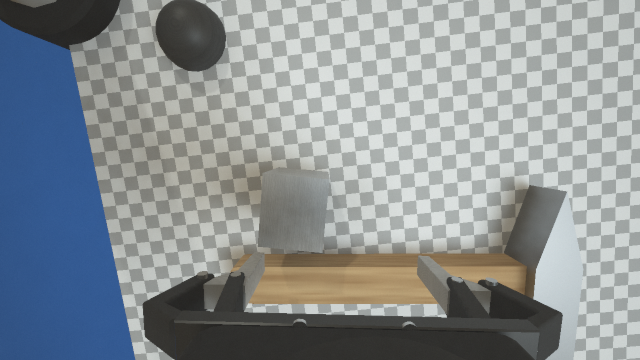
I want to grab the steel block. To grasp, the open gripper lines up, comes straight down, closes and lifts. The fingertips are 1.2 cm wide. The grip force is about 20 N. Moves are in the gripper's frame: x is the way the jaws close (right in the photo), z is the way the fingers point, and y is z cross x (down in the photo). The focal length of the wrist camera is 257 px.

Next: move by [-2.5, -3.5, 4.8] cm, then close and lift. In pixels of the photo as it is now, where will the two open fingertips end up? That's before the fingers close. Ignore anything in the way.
[245, 189] and [363, 191]

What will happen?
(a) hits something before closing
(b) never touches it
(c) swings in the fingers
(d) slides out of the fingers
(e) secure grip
e

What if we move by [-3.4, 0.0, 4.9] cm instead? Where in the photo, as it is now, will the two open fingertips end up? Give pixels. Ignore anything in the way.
[235, 233] and [349, 236]

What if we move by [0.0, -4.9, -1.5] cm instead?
[256, 181] and [433, 184]
